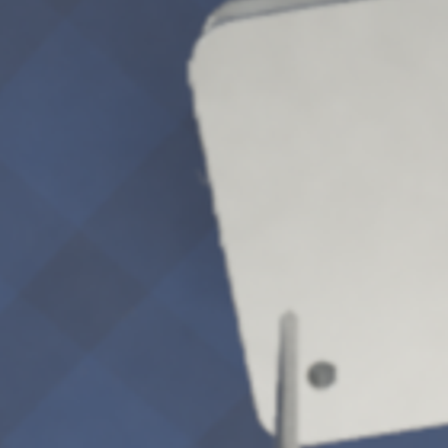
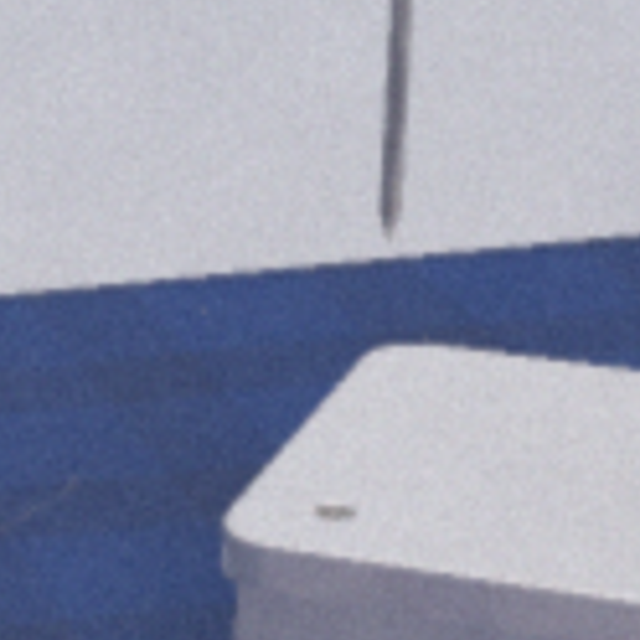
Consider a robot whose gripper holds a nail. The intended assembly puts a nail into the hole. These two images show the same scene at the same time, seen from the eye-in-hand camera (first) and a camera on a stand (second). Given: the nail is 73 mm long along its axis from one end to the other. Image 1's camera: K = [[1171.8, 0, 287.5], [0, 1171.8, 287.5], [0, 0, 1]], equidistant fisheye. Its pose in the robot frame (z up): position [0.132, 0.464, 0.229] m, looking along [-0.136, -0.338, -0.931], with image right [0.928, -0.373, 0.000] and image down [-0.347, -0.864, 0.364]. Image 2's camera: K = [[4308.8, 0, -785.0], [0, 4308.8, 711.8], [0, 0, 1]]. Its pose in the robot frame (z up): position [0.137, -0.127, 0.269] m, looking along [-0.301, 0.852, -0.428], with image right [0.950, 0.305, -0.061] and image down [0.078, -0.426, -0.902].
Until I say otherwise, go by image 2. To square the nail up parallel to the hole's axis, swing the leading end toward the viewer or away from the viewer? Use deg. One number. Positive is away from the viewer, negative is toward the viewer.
+1
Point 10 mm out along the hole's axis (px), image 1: x=323, y=403
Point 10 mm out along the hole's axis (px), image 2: x=337, y=436
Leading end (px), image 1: x=289, y=310
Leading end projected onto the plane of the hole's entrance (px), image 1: x=289, y=245
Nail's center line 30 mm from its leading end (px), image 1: x=287, y=407
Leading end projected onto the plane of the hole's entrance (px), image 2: x=377, y=442
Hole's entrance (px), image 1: x=322, y=376
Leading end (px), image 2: x=388, y=243
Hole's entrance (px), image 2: x=333, y=510

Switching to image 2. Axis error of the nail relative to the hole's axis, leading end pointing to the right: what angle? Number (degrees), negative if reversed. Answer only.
0
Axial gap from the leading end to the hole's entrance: 27.1 mm

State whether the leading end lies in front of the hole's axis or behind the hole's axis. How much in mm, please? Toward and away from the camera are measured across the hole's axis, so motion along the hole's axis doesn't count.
Behind, 23.3 mm
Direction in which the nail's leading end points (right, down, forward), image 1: [0.01, -0.35, 0.94]
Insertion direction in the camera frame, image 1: [0.00, -0.36, 0.93]
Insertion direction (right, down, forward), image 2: [0.06, 0.90, 0.43]
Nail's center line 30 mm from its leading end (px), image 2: x=401, y=11

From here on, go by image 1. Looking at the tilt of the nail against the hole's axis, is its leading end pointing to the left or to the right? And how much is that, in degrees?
Right, 1°
